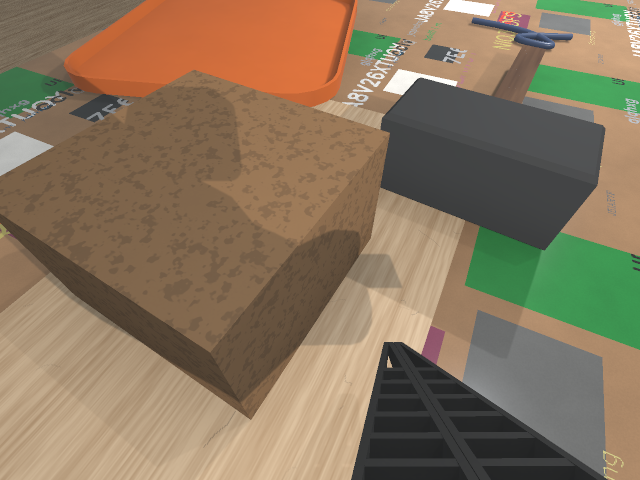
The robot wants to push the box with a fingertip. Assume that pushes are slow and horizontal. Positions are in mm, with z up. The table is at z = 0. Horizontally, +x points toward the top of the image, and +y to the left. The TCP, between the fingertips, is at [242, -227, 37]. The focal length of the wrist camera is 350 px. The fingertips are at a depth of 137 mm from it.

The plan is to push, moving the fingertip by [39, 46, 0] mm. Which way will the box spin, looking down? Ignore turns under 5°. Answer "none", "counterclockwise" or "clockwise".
none
